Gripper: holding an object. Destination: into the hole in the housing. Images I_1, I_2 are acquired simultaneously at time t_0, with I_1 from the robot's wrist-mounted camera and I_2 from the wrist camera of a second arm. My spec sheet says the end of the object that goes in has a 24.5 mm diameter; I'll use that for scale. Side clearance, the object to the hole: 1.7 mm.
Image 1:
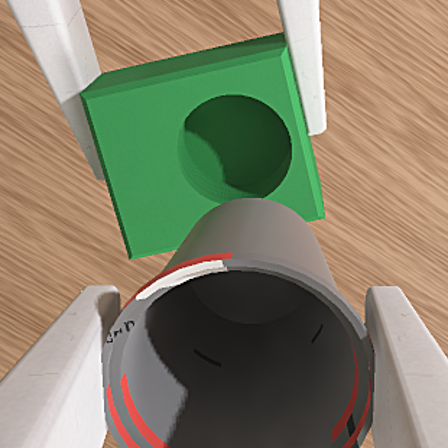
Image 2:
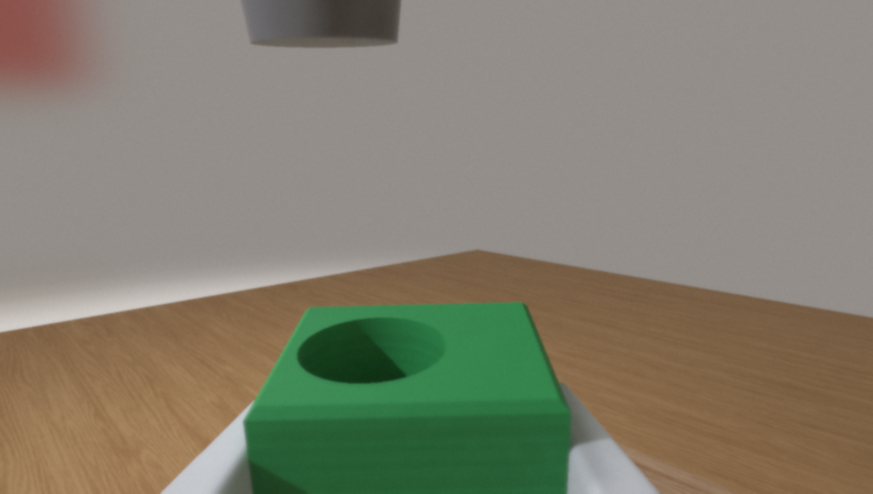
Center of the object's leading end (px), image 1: [251, 263]
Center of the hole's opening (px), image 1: [234, 150]
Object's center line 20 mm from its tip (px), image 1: [245, 320]
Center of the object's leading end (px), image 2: [325, 43]
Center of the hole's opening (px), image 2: [372, 346]
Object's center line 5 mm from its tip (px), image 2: [323, 11]
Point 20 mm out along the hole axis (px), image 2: [366, 244]
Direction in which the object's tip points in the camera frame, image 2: [0.02, 0.96, 0.29]
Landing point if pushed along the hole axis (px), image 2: [347, 335]
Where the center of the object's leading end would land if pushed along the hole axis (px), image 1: [261, 165]
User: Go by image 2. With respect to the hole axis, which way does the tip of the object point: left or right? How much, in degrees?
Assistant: 0°
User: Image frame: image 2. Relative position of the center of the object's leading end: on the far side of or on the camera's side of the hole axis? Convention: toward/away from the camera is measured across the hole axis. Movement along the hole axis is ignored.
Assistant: Far side
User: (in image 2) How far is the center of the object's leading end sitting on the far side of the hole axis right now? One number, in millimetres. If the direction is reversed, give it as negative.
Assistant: 5.9
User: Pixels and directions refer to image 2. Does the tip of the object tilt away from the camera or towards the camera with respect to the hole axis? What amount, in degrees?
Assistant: 0°
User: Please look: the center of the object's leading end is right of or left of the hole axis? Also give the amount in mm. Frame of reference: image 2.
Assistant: 4.7 mm left
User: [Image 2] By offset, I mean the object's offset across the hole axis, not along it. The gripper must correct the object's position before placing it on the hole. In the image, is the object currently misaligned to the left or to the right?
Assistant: To the left
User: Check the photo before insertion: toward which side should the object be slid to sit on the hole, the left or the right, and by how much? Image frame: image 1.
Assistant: The left, 7.0 mm
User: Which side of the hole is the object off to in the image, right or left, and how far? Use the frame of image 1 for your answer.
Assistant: Right, 7.0 mm
